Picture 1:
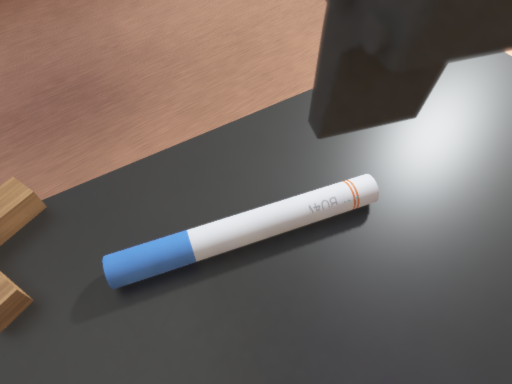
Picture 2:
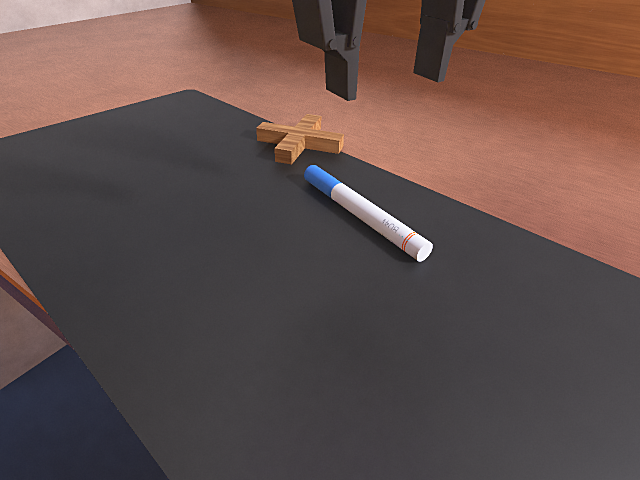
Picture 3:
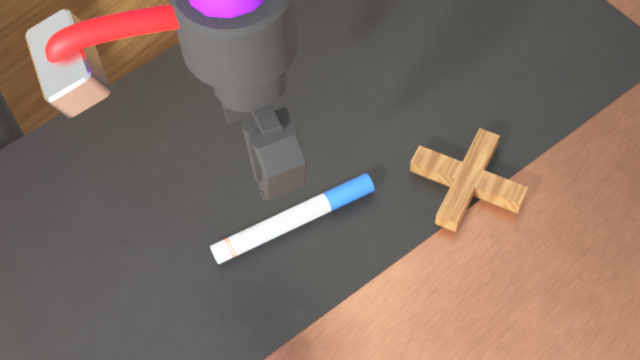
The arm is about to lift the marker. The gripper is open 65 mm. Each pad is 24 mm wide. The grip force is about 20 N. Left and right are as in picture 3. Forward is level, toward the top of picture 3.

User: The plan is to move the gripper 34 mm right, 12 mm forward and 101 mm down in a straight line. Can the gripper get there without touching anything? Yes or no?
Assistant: Yes
